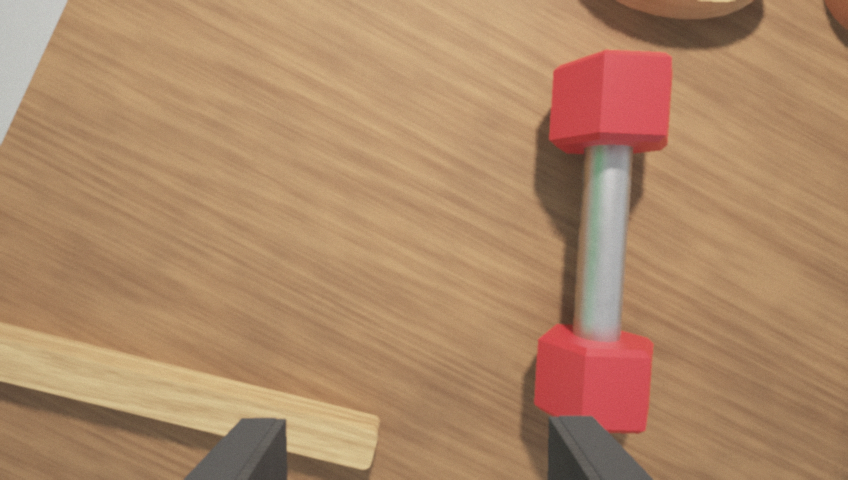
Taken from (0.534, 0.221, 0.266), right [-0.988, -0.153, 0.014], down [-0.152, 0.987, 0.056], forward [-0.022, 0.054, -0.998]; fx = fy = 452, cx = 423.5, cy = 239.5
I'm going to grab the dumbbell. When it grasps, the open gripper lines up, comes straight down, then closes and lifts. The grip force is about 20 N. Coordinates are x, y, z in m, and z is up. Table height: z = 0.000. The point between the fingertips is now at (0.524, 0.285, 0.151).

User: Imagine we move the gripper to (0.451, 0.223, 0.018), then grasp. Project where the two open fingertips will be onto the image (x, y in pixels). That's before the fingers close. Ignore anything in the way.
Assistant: (504, 241) and (627, 240)

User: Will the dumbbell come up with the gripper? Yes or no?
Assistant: Yes
